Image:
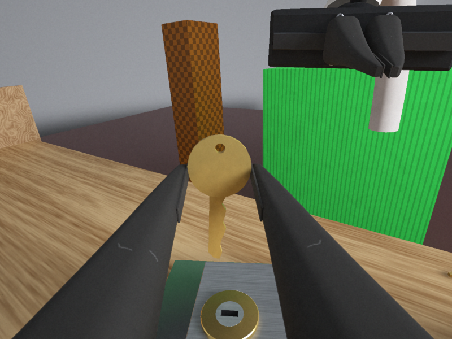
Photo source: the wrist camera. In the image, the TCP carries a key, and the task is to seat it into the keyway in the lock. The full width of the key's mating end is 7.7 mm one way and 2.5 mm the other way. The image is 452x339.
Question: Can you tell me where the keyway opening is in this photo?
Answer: (229, 313)
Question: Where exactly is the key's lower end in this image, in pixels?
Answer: (217, 256)
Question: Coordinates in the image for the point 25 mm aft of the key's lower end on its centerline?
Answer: (218, 204)
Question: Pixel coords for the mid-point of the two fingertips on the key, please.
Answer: (219, 168)
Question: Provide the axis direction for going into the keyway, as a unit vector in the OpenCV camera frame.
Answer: [0.05, 0.92, 0.39]
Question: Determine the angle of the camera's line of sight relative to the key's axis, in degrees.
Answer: 56.7
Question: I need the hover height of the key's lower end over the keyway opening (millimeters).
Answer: 33
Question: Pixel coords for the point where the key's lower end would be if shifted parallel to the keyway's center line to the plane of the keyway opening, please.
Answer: (221, 309)
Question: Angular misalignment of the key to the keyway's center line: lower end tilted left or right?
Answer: Left
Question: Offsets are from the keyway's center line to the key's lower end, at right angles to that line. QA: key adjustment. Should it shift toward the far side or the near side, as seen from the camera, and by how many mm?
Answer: Near side, 3 mm
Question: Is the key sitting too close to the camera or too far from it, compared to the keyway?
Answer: Too far
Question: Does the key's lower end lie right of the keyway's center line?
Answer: No
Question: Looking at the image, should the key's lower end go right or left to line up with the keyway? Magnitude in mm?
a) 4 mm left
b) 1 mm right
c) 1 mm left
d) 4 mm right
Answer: d
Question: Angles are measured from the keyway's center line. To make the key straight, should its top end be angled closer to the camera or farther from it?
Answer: It should be angled closer to the camera.
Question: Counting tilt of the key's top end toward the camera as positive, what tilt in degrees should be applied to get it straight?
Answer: 8.1°
